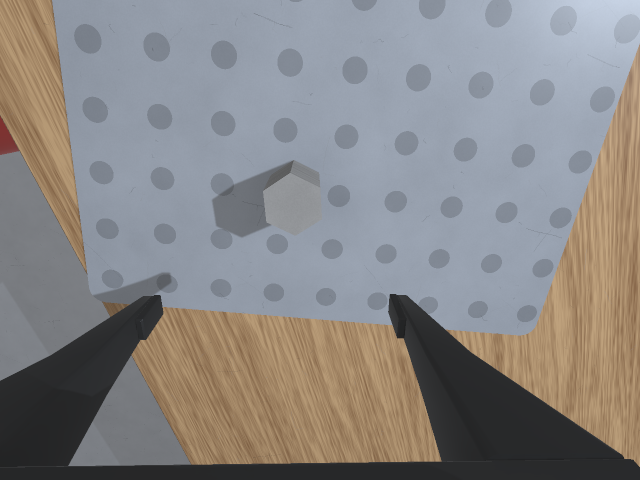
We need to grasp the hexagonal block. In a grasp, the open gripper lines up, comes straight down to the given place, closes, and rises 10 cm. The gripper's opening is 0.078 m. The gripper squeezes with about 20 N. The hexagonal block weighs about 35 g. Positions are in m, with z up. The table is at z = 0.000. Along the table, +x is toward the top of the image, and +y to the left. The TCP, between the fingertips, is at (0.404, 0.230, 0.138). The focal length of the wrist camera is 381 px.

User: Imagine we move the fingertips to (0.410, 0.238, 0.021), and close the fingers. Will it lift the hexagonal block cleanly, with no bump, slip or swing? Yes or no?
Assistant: Yes

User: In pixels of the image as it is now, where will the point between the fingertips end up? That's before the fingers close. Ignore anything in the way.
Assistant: (278, 197)

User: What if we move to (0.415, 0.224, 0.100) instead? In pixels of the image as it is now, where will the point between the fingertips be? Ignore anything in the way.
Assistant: (296, 236)
